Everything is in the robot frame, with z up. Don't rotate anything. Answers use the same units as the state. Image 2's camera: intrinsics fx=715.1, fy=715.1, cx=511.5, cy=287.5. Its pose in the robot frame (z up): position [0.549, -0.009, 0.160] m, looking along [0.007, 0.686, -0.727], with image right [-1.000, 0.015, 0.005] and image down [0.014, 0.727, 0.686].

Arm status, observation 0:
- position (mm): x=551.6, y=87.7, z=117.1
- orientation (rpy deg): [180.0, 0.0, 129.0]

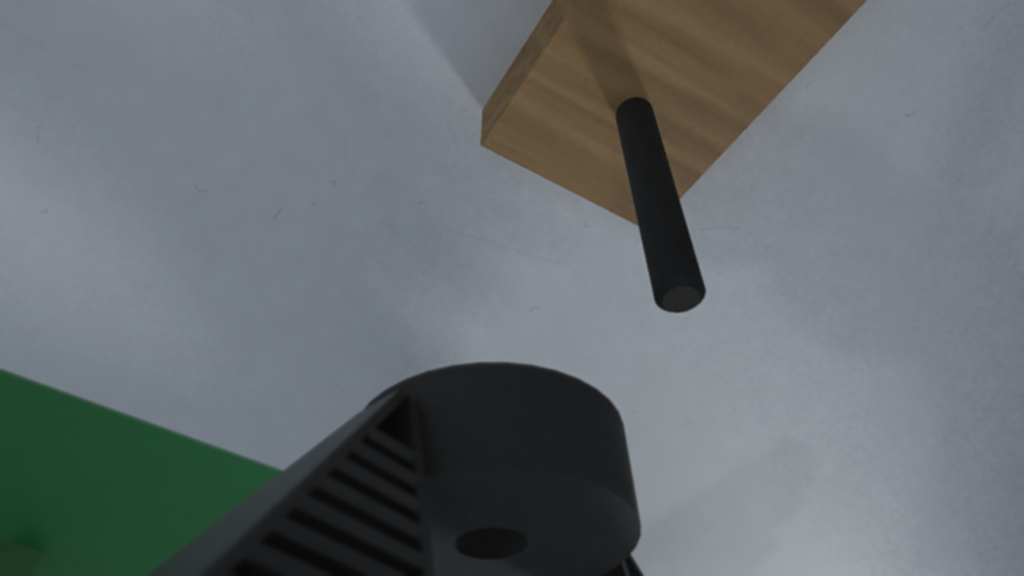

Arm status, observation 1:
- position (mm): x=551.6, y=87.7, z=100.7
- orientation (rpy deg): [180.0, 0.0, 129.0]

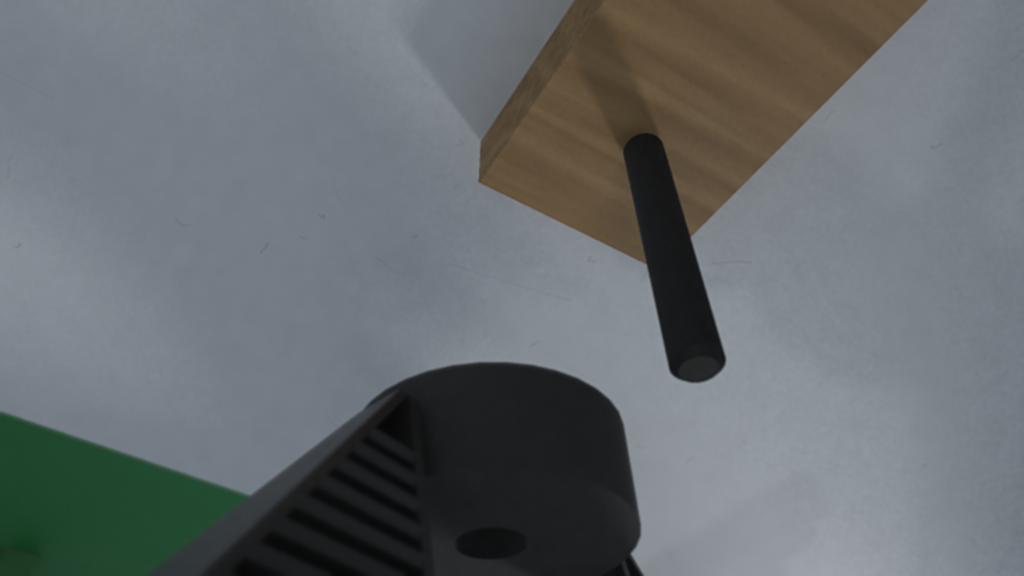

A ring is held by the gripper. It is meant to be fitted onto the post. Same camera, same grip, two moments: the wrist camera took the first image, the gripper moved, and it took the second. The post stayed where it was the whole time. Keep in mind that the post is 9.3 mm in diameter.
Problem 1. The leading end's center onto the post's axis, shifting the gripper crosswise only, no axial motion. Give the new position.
x=517.4, y=79.7, z=100.7

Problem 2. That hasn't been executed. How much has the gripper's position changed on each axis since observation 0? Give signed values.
x=0.0, y=0.0, z=-16.4

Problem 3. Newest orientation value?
[180.0, 0.0, 129.0]
